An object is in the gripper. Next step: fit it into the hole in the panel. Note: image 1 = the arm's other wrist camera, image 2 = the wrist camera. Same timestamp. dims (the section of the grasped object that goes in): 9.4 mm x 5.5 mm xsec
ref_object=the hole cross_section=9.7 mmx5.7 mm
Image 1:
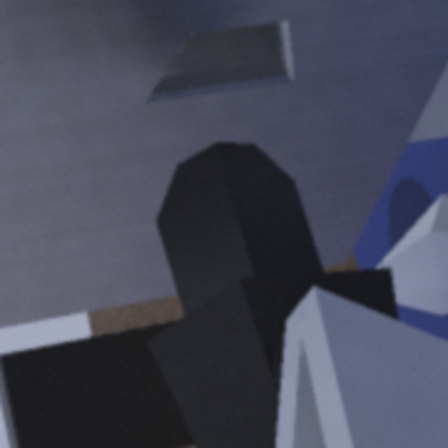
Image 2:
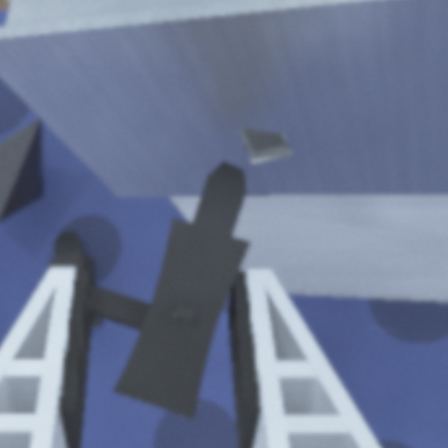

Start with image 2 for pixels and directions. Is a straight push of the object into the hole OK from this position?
No. Tilt the object's rear end 10.2° right and 4.0° to the near side, pivoting on its leading end. Turn it 20.0° counterclockwise, as seen from its rear end. Move the object 3.9 mm right. Then slide it straight in.

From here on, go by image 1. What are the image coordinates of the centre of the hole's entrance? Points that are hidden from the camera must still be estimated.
(230, 60)

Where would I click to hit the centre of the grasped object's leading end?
(221, 153)

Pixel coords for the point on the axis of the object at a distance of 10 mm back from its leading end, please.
(266, 295)

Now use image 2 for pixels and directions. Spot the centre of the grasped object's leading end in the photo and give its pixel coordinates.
(232, 170)

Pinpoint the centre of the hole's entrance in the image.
(264, 145)

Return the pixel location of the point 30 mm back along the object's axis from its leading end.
(164, 378)

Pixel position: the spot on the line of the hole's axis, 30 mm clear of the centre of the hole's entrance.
(238, 357)

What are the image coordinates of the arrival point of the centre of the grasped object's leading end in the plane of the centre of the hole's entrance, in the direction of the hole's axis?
(236, 142)

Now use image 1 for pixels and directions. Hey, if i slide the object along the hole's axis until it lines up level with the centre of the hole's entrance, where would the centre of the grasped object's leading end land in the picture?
(201, 99)

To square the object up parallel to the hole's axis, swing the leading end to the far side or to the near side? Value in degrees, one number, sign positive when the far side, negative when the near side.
10.3
